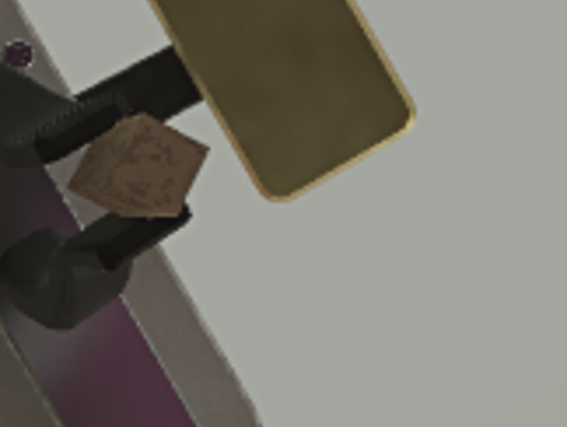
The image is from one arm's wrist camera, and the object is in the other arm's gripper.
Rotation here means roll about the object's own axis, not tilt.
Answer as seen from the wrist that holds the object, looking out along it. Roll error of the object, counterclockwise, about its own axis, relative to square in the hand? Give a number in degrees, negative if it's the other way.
-32

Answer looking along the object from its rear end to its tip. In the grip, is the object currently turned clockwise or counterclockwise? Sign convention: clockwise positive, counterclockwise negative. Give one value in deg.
32
